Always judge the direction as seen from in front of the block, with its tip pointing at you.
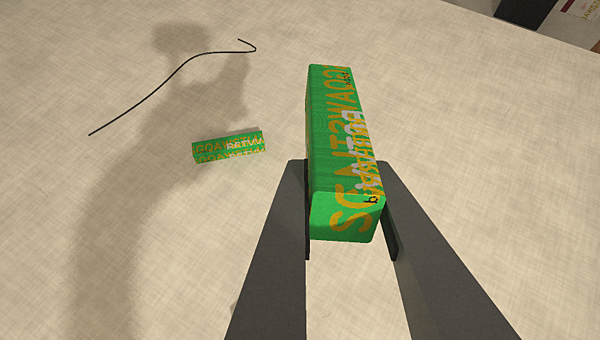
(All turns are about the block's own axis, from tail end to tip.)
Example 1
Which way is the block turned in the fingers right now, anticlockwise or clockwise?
anticlockwise
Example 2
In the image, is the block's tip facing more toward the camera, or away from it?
away
